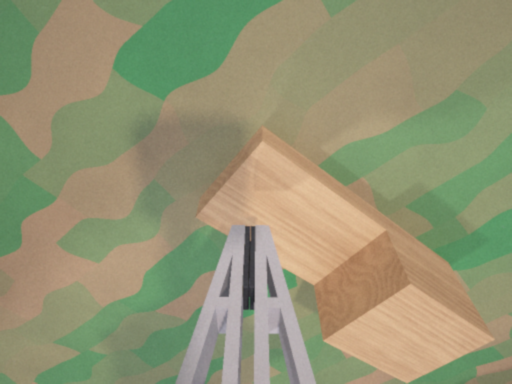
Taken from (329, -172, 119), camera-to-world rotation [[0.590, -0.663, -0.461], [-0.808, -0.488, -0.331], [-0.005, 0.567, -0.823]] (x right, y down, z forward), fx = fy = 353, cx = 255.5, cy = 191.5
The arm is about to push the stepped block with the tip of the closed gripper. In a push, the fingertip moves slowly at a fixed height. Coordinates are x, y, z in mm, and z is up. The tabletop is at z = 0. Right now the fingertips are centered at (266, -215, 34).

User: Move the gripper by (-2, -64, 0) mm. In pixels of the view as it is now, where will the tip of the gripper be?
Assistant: (383, 314)

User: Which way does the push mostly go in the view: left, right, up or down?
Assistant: right

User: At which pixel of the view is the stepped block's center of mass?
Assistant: (364, 274)

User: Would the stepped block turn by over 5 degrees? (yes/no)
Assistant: no
